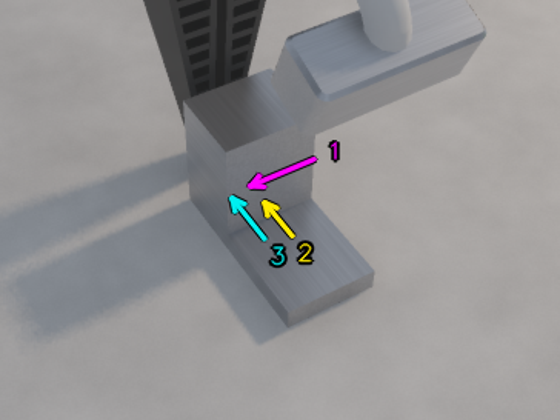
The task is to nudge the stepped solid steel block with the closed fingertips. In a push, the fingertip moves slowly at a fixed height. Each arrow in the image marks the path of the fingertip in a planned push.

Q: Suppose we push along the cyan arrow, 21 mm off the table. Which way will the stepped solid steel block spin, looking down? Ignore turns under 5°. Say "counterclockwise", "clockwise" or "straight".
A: clockwise
